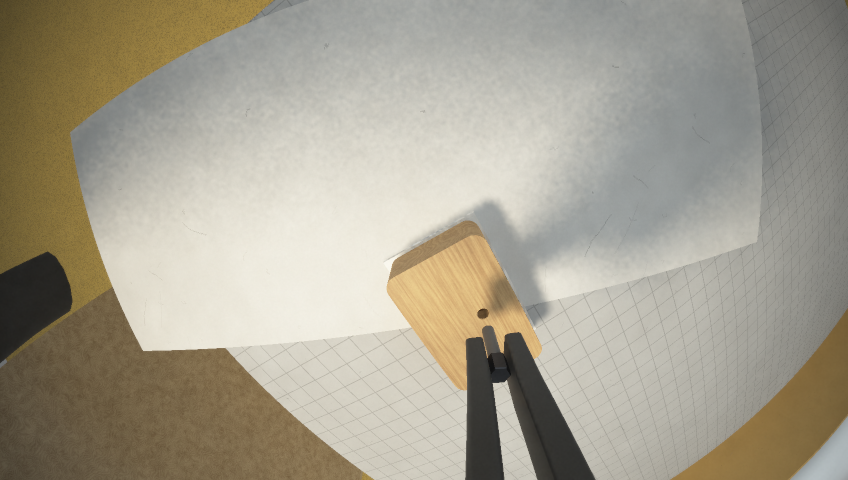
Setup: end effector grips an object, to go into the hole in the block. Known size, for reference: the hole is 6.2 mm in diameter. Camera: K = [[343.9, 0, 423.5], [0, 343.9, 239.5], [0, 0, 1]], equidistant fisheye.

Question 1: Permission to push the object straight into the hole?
Yes. It's lined up and straight, so slide it straight in.
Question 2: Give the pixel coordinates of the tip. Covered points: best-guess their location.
(487, 329)
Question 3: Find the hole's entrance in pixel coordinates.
(483, 314)
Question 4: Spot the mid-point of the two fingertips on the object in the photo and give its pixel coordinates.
(493, 352)
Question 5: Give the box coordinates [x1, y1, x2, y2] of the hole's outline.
[477, 308, 489, 319]
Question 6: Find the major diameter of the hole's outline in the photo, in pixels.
12
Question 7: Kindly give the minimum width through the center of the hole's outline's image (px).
10
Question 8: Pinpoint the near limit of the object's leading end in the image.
(486, 325)
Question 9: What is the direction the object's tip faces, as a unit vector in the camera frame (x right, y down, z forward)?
[0.02, -0.31, 0.95]
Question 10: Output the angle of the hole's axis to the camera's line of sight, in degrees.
31.6
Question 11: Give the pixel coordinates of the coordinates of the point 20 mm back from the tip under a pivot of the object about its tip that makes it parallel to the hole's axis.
(494, 354)
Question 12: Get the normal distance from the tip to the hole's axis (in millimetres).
0
